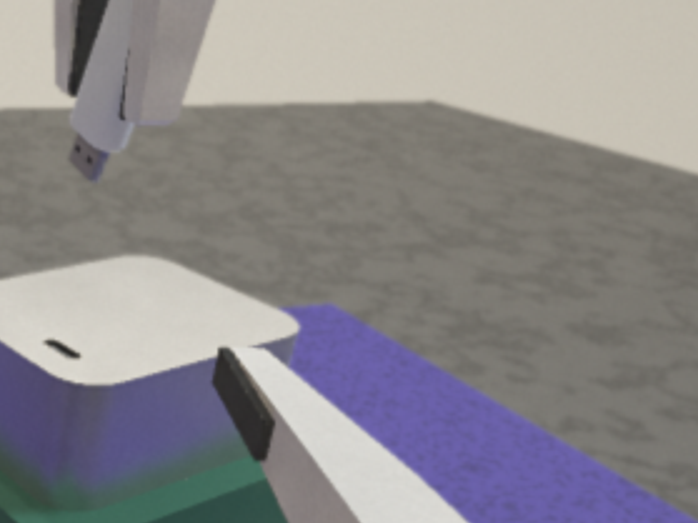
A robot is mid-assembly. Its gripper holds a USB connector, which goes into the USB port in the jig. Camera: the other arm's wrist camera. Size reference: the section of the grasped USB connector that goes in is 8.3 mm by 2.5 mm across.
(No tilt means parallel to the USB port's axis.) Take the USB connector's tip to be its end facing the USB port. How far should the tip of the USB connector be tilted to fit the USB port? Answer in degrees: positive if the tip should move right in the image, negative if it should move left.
+12°

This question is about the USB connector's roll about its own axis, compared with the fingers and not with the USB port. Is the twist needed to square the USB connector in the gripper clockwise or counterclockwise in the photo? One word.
clockwise

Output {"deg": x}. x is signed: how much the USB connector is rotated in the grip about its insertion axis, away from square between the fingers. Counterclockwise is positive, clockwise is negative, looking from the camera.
{"deg": 12}

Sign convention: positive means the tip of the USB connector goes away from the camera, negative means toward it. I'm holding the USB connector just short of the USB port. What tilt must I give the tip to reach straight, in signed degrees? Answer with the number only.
-13

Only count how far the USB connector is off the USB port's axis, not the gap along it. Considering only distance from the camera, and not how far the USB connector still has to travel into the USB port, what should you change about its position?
Move it closer to the camera
